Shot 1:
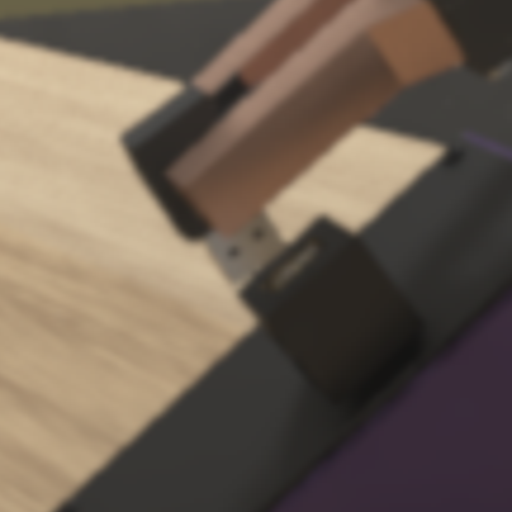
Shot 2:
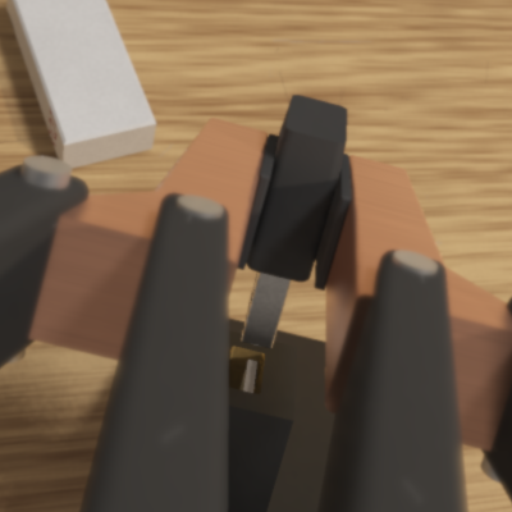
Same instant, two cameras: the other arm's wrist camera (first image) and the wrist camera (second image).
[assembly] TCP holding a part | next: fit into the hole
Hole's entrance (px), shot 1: [293, 264]
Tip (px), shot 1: [256, 264]
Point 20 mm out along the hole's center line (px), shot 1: [228, 183]
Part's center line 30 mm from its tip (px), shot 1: [169, 127]
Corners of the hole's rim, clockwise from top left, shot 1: [262, 283], [313, 236], [325, 244], [273, 292]
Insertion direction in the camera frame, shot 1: [0.58, 0.63, 0.52]
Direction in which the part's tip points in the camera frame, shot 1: [0.49, 0.70, 0.52]
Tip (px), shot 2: [260, 324]
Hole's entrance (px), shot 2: [245, 369]
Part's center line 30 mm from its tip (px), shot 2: [313, 134]
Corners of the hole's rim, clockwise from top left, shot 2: [232, 345], [265, 353], [260, 394], [224, 386]
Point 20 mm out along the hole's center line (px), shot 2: [283, 237]
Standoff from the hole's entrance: 4.8 mm
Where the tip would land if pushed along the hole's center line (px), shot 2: [251, 354]
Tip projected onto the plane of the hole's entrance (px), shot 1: [272, 282]

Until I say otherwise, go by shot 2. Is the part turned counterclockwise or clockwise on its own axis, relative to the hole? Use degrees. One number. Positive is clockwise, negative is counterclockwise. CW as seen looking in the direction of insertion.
1

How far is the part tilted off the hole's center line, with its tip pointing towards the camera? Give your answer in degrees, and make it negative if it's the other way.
-6

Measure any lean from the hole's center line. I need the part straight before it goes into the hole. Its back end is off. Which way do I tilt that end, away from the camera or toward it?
Away from the camera.

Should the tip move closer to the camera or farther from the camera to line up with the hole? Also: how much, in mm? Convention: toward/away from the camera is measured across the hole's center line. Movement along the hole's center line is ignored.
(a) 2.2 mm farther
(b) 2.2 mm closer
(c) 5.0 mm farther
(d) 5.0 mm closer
d

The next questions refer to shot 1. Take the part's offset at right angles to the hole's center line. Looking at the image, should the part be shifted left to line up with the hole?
No

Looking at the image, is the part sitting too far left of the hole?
Yes
